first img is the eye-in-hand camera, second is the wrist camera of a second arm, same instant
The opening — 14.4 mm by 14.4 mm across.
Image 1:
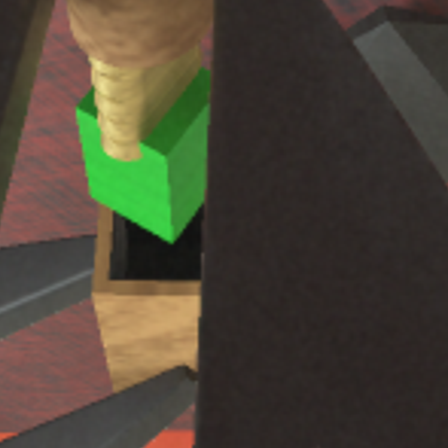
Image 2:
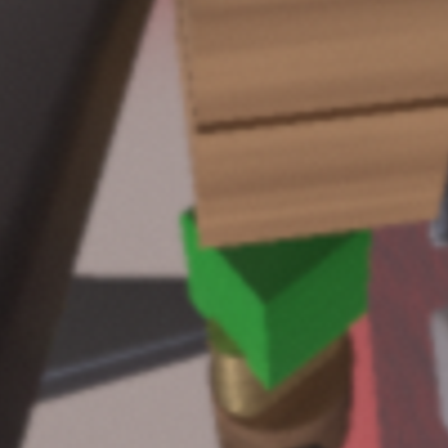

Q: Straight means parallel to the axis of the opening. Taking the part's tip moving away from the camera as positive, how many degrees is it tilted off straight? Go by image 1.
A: -2°
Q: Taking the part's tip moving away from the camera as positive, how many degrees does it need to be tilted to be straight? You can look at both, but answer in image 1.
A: 2°
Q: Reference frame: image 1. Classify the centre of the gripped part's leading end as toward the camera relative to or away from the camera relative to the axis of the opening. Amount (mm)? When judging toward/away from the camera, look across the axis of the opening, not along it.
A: Toward, 2 mm
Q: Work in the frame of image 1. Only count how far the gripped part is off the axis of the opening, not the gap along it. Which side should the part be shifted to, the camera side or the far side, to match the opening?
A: The far side, 2 mm.
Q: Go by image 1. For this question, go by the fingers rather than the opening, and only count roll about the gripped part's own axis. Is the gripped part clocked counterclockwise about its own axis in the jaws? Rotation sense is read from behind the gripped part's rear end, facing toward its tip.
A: No
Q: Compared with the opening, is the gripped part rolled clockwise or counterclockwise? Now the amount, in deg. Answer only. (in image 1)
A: Clockwise, 31 degrees
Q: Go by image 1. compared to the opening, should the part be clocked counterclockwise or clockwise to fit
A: counterclockwise
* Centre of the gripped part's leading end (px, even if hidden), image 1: (159, 185)
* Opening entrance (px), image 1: (164, 231)
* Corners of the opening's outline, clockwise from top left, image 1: (119, 187), (214, 189), (212, 277), (112, 276)
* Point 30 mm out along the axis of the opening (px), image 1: (155, 128)
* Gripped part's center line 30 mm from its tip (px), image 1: (148, 53)
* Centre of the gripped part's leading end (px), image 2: (275, 219)
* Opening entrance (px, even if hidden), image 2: (303, 128)
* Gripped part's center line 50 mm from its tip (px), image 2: (283, 396)
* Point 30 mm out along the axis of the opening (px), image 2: (293, 268)
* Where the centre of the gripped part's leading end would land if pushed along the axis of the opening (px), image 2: (279, 129)
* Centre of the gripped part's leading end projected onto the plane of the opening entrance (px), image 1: (165, 244)
